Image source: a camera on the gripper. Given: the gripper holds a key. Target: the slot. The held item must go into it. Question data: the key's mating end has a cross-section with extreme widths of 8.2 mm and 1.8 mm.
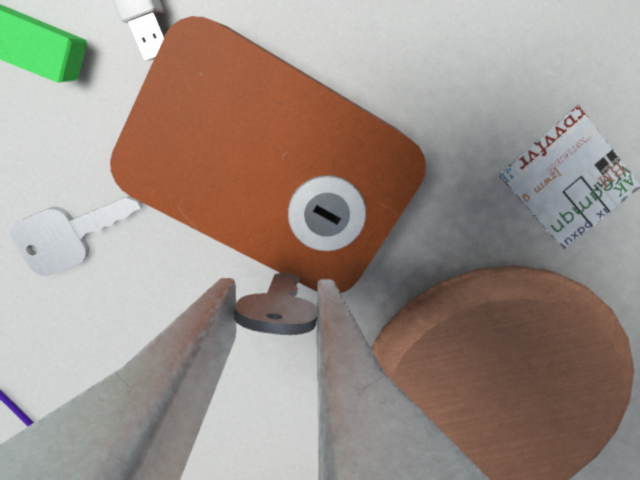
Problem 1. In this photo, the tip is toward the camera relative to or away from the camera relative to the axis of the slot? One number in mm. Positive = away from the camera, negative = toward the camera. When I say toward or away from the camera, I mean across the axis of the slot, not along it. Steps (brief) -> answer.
Tip at (288, 275), slot at (327, 214)
Gap along the axis ≈ 0.3 mm
Pushed straight in, it lands at (288, 275)
Its miss has a component of 59.0 px away from the camera
Scale that way ≈ 2.98 px/mm
Offset = 59.0 / 2.98 = 19.8 mm
So: 19.8
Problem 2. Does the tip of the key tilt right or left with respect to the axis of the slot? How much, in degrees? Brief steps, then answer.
Tip at (288, 275)
30 mm back along its center line: (278, 307)
If it were straight, that would be at (285, 320)
The difference has a component of 6.5 px left
At about 3.78 px/mm, that's 6.5 / 3.78 = 1.7 mm
Its back end leans asin(1.7 / 30) = 3° that way, so its tip points right
So: right, 3°
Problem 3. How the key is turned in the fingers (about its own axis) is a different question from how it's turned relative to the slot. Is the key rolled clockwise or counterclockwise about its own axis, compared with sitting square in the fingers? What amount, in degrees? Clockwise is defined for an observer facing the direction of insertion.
clockwise, 6°
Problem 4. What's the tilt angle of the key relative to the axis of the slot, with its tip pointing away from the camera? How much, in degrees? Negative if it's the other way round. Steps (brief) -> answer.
If it were straight, the key would be seen about 24° from end-on
It's seen about 17° from end-on
Its back end leans 24 - 17 = 7° toward the camera, so its tip points away from the camera
So: 7
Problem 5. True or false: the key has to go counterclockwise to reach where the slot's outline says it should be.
False.
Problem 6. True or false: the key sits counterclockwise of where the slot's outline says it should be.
True.
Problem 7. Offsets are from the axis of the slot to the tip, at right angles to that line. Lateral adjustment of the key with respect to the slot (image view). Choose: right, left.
Right
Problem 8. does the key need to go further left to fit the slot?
no
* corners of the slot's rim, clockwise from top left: (316, 204), (341, 218), (337, 225), (312, 211)
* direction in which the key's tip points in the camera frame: [0.03, -0.21, 0.98]
